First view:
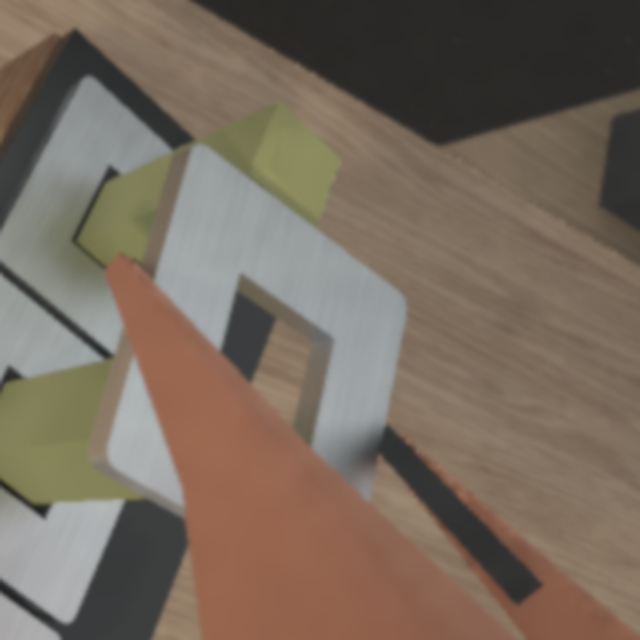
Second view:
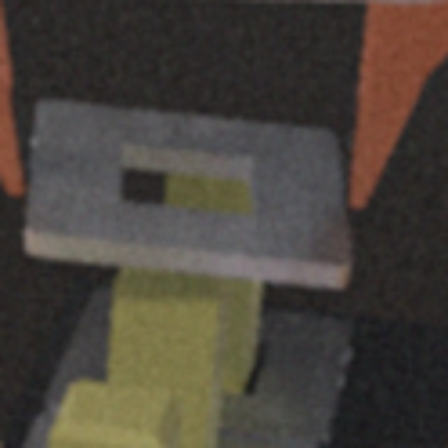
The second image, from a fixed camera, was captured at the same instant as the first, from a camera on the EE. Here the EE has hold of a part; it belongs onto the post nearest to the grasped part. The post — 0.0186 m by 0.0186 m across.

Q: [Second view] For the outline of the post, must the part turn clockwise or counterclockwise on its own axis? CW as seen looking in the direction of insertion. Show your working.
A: Across its leading end, its midline runs from (29, 185) to (339, 218)
Matched to the post, that would run from (32, 174) to (338, 230)
So it's rolled about 10° counterclockwise
So: clockwise

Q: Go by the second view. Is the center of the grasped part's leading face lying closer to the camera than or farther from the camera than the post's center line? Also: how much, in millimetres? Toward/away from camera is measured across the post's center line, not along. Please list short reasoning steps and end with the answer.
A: The second view: leading end at (184, 202), post at (176, 257)
The first view: leading end at (250, 374), post at (202, 417)
Let g be the gap along the axis, d the offset away from the second view's camera, and s the offset to the right in the second view
s ≈ 0.7 mm
In the second view it looks 9.8 mm out along the axis: 0.91 g + 0.42 d = 9.8
In the first view it looks -6.0 mm across the axis (down is positive): -0.84 d + 0.54 s = -6.0
Solving: g = 7.3 mm, d = 7.6 mm
So: farther, 7.6 mm

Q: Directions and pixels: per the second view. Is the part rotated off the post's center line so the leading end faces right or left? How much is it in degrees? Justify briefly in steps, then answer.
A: Leading end at (184, 202)
10 mm back along its center line: (192, 149)
If it were straight, that would be at (189, 148)
The difference has a component of 3.1 px right
At about 5.69 px/mm, that's 3.1 / 5.69 = 0.5 mm
Its tail end leans asin(0.5 / 10) = 3° that way, so its leading end points left
So: left, 3 degrees

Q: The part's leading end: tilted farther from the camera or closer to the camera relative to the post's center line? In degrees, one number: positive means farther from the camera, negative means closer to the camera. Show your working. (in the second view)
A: Leading end at (184, 202)
10 mm back along its center line: (192, 149)
If it were straight, that would be at (189, 148)
The difference has a component of 0.5 px closer to the camera
At about 2.24 px/mm, that's 0.5 / 2.24 = 0.2 mm
Its tail end leans asin(0.2 / 10) = 1° that way, so its leading end points farther from the camera
So: 1

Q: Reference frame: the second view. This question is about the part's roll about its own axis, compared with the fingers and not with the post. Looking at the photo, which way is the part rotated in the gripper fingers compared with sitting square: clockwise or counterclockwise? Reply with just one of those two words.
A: counterclockwise

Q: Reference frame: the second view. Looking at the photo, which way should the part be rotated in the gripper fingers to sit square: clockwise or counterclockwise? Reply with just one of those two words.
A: clockwise
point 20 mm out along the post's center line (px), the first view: (304, 403)
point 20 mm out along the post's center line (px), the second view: (185, 150)
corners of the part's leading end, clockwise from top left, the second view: (34, 120), (331, 153), (348, 290), (23, 255)
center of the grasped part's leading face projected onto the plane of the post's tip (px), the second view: (181, 240)
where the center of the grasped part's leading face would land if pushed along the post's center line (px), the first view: (216, 380)
